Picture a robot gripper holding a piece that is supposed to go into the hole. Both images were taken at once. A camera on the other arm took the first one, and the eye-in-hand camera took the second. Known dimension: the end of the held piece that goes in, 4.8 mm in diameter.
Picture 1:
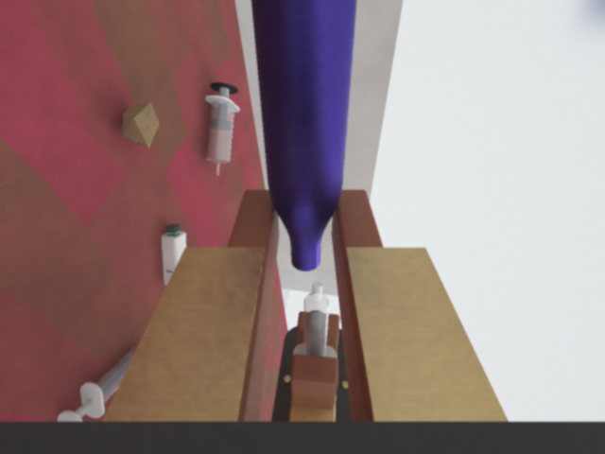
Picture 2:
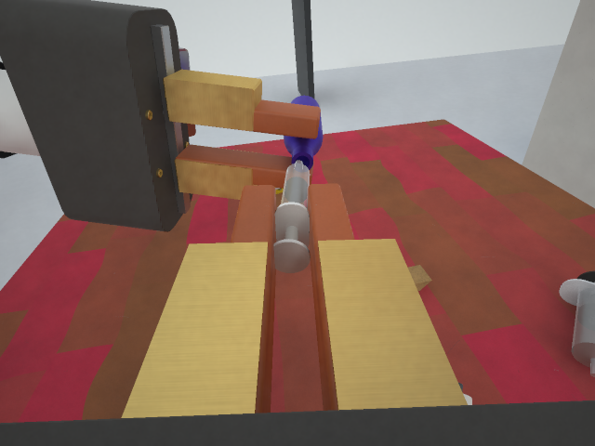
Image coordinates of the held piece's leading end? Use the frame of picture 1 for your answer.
(317, 283)
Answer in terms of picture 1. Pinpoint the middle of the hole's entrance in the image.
(305, 260)
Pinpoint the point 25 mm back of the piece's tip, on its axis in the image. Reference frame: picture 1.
(315, 319)
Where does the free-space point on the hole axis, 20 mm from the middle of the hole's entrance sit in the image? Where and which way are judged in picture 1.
(306, 291)
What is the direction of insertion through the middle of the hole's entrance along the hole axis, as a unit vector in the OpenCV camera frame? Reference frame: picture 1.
[-0.01, -0.78, -0.63]
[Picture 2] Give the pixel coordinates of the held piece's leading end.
(299, 163)
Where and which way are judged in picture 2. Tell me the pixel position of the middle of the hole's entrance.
(302, 162)
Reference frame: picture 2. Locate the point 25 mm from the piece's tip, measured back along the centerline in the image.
(296, 187)
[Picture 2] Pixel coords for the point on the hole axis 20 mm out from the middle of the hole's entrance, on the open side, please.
(301, 179)
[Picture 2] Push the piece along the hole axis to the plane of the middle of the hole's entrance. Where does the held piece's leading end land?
(299, 153)
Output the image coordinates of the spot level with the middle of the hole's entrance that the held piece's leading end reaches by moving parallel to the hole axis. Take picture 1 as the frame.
(317, 264)
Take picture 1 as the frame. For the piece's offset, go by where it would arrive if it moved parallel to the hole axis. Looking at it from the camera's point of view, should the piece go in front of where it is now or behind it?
behind
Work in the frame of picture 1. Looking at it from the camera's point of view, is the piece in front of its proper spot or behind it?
front
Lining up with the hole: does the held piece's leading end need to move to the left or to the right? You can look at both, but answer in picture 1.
Left
